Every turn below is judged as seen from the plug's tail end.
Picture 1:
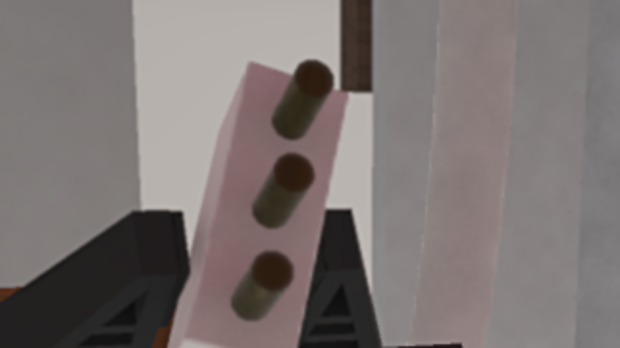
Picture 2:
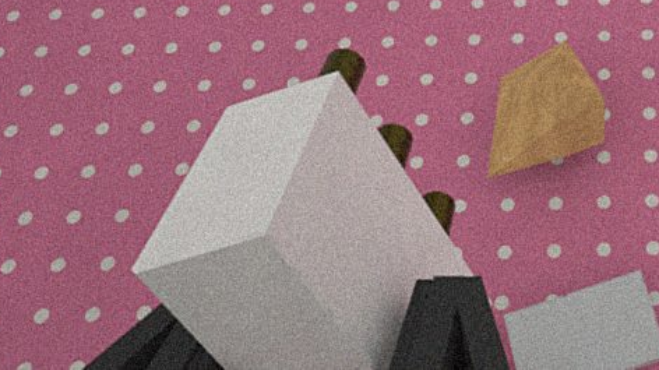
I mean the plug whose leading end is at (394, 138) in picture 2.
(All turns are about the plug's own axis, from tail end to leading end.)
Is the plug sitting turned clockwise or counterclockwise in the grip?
counterclockwise
